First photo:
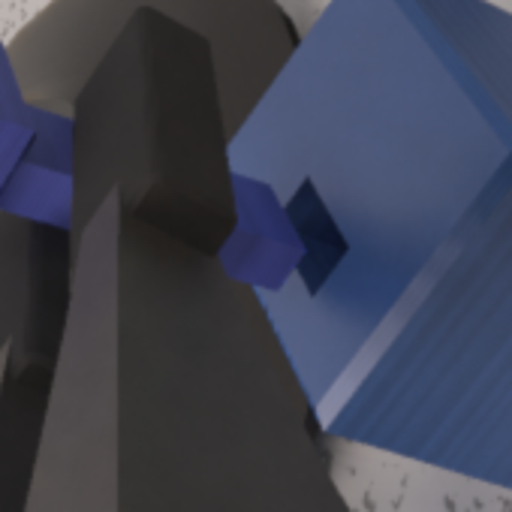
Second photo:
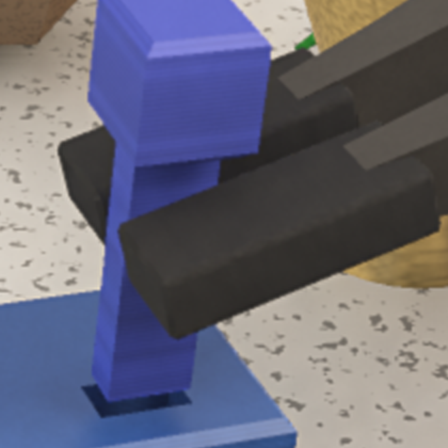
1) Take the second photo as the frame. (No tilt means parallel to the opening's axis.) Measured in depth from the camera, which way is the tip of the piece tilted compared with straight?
Away from the camera

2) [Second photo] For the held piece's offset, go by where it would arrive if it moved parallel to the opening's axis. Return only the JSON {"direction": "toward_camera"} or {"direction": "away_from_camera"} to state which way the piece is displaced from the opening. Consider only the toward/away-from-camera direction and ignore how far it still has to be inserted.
{"direction": "toward_camera"}

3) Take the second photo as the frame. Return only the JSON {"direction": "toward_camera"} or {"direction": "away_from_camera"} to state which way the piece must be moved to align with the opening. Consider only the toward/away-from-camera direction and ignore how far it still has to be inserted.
{"direction": "away_from_camera"}
